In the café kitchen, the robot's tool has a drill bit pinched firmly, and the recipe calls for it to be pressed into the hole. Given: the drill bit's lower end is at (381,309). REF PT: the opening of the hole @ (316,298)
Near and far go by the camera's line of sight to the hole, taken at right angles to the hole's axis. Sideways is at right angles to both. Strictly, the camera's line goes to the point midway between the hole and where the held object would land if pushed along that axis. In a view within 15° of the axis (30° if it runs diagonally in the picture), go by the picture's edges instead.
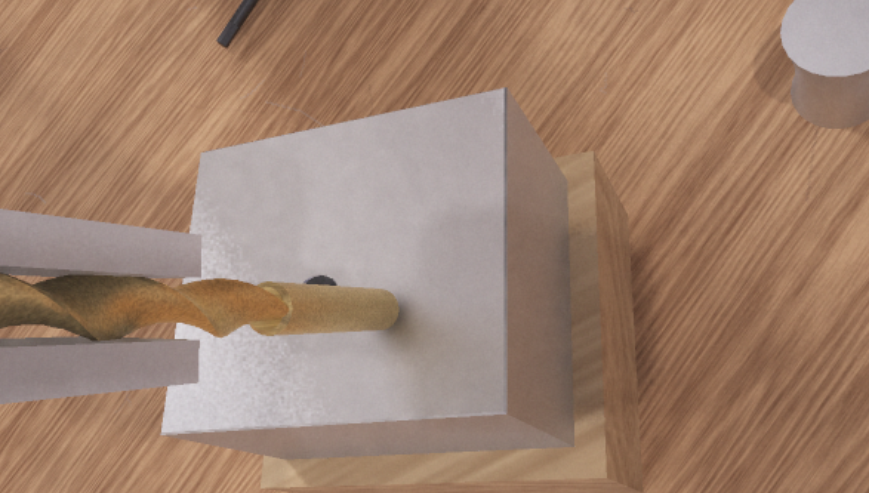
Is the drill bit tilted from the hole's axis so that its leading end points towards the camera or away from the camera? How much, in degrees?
away, 11 degrees

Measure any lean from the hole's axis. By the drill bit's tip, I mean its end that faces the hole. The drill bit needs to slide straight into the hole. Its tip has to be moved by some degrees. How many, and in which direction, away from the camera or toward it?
11 degrees, toward the camera.

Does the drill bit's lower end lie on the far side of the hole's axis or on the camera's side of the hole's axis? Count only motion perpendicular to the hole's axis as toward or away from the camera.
camera's side

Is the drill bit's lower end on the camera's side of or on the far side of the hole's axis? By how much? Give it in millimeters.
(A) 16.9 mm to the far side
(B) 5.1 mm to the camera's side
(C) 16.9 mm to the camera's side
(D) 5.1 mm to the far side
C

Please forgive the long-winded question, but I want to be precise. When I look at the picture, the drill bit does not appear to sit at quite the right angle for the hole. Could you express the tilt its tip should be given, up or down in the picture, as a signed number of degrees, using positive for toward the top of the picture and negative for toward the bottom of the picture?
-13°

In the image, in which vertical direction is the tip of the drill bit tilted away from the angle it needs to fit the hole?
Up
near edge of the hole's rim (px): (333,307)
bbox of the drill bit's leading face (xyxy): [366, 293, 396, 326]
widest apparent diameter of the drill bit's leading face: 33 px
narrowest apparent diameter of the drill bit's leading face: 30 px
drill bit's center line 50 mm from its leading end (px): (233,308)
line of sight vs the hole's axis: 38 degrees
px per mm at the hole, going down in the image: 4.6
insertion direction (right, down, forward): [0.36, 0.31, 0.88]
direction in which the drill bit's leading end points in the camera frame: [0.30, 0.03, 0.95]
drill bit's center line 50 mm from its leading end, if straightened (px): (220,215)
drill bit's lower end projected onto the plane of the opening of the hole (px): (384,311)
